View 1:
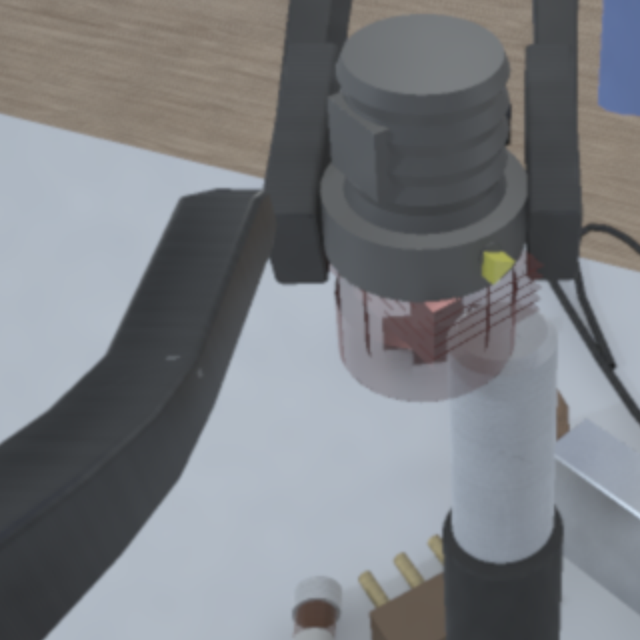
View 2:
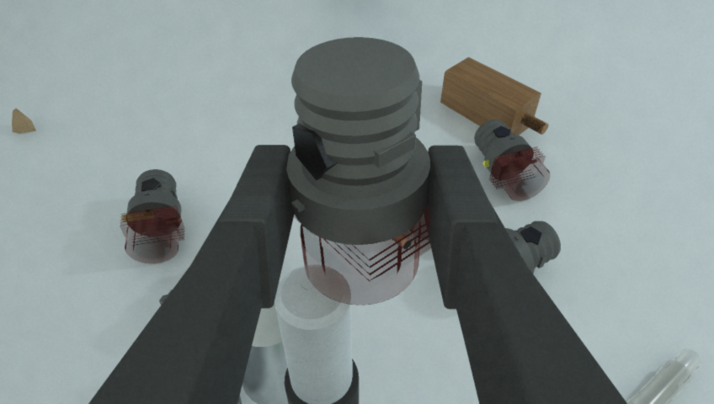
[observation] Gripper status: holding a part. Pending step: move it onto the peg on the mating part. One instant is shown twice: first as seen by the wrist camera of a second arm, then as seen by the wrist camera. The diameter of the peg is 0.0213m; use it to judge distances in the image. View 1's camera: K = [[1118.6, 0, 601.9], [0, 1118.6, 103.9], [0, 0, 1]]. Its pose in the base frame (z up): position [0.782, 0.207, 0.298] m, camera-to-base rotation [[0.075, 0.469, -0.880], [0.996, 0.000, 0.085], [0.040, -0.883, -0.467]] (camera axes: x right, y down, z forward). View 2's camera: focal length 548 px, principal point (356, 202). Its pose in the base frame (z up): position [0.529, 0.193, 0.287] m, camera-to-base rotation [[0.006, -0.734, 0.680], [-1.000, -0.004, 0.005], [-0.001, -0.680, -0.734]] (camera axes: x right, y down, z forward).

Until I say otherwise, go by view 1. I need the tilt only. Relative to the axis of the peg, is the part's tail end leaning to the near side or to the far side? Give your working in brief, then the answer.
Lower end at (427, 336)
50 mm back along its center line: (424, 104)
If it were straight, that would be at (417, 91)
The difference has a component of 12.4 px to the near side
At about 2.92 px/mm, that's 12.4 / 2.92 = 4.2 mm
Its tail end leans asin(4.2 / 50) = 5° that way, so its lower end points to the far side
Final answer: near side

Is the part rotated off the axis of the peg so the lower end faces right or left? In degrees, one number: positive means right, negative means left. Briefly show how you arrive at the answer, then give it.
Lower end at (427, 336)
50 mm back along its center line: (424, 104)
If it were straight, that would be at (417, 91)
The difference has a component of 7.6 px right
At about 6.38 px/mm, that's 7.6 / 6.38 = 1.2 mm
Its tail end leans asin(1.2 / 50) = 1° that way, so its lower end points left
Final answer: -1

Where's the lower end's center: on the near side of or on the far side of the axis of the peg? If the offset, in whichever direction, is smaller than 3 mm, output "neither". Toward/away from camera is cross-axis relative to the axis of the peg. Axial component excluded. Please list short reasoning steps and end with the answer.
View 1: lower end at (427, 336), peg at (502, 330)
View 2: lower end at (361, 259), peg at (312, 291)
Let g be the gap along the axis, d the offset away from view 1's camera, and s the offset to the right in view 1
s ≈ -13.8 mm
In view 1 it looks -0.9 mm out along the axis: 0.77 g + 0.63 d + 0.03 s = -0.9
In view 2 it looks 7.1 mm out along the axis: 0.56 g - 0.83 d + 0.09 s = 7.1
Solving: g = 4.9 mm, d = -6.8 mm
Final answer: near side

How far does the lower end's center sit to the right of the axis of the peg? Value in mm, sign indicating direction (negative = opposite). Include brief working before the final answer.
Lower end at (427, 336), peg at (502, 330)
Gap along the axis ≈ 4.8 mm
Pushed straight on, it lands at (428, 357)
Its miss has a component of 74.4 px left
Scale that way ≈ 5.41 px/mm
Offset = 74.4 / 5.41 = 13.8 mm
Final answer: -13.8
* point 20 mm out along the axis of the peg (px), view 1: (502, 243)
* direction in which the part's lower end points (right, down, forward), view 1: [-0.07, 0.84, 0.54]
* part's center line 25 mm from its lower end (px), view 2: (359, 191)
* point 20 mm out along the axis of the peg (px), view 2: (307, 246)
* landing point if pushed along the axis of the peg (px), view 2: (361, 269)
